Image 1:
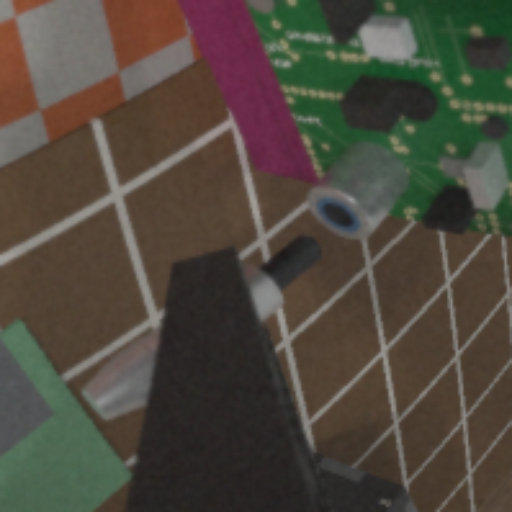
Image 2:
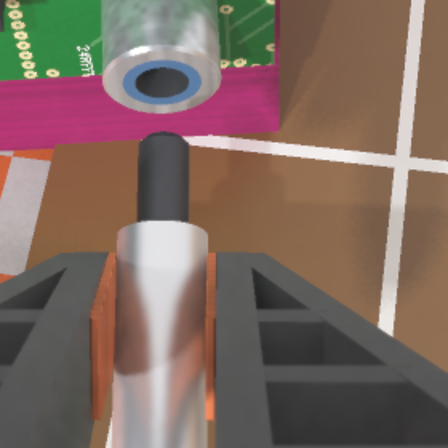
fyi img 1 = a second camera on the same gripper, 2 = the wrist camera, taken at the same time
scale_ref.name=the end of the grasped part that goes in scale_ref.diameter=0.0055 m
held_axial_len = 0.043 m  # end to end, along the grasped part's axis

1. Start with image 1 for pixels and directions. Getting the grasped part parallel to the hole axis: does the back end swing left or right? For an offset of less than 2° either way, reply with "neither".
Right

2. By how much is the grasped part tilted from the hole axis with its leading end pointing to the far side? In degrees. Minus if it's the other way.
-3
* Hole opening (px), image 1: [338, 215]
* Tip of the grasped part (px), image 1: [312, 244]
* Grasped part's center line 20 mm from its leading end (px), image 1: [218, 319]
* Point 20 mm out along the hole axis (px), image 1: [264, 298]
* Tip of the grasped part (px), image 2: [164, 138]
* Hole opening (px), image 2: [162, 82]
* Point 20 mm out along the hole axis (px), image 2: [167, 244]
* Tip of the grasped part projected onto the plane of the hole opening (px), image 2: [162, 83]
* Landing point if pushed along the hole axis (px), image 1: [337, 215]
